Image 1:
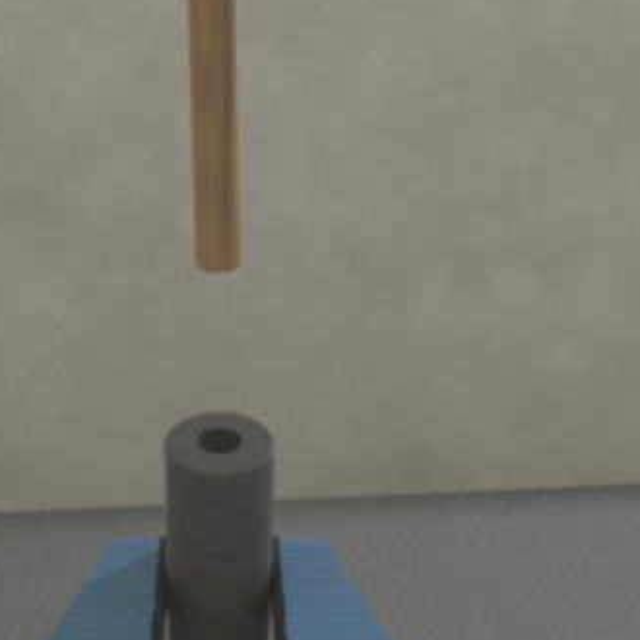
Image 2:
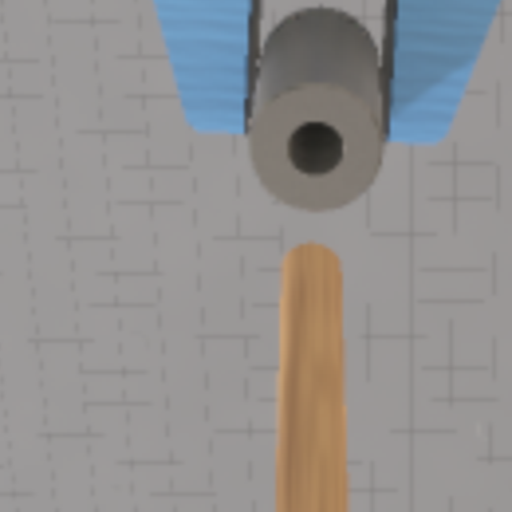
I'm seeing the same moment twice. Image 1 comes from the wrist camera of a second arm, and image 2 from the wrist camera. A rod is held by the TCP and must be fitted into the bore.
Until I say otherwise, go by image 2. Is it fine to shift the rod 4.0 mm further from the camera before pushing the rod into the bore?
No. That move goes the wrong way. Tilt the rod's back end 8° nearer to the camera, pivoting on its tip. Shift the rod 4.0 mm nearer to the camera. Then guide it straight in.
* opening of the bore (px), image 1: [219, 440]
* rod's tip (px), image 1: [218, 266]
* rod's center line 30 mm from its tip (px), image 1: [212, 16]
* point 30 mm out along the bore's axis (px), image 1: [220, 218]
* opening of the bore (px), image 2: [315, 148]
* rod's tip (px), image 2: [311, 267]
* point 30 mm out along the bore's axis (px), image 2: [309, 258]
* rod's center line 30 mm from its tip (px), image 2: [311, 460]
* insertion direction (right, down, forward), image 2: [0.01, -0.19, 0.98]
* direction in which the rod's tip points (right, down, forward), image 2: [-0.01, -0.32, 0.95]
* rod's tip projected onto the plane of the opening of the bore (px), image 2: [315, 186]
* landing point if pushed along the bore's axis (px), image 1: [217, 422]
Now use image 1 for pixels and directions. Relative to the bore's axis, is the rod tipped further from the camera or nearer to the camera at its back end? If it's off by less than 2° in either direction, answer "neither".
further
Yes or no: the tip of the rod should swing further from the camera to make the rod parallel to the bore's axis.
yes
